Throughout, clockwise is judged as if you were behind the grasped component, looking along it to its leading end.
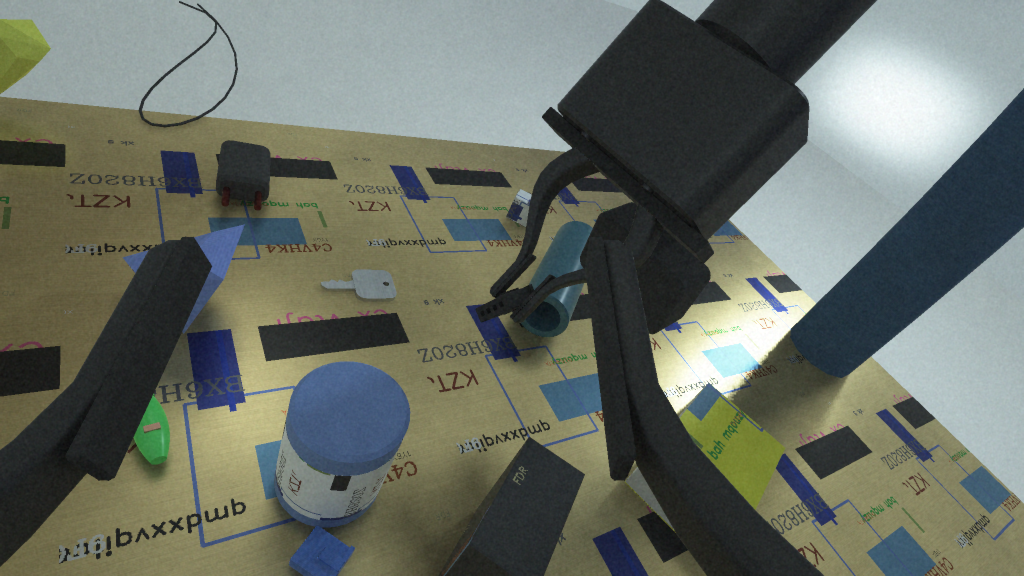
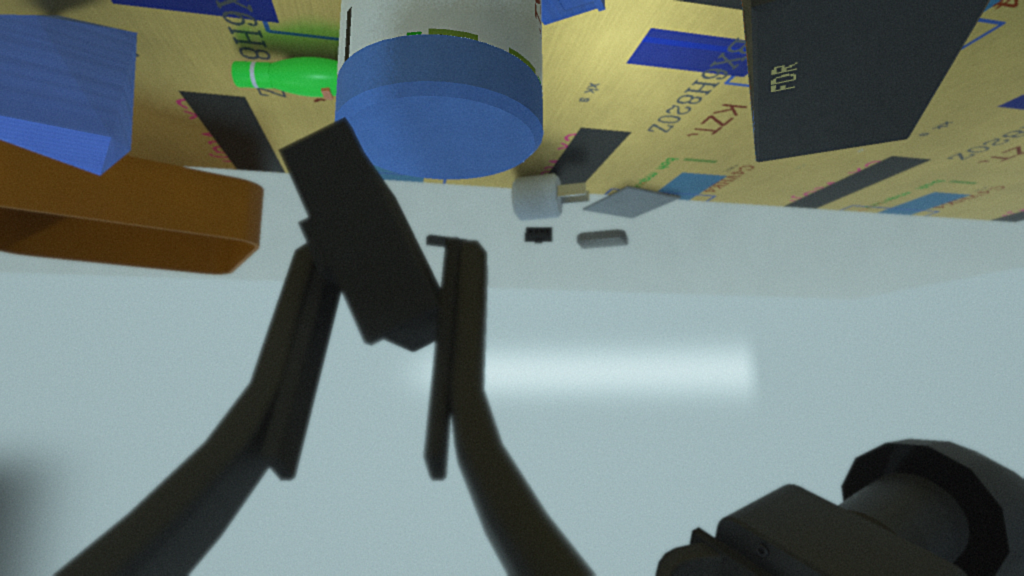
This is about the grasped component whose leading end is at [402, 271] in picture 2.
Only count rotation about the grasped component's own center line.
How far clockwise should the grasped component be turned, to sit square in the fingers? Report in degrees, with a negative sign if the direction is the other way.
27
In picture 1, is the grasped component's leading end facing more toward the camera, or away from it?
Toward
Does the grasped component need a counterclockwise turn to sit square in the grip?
No
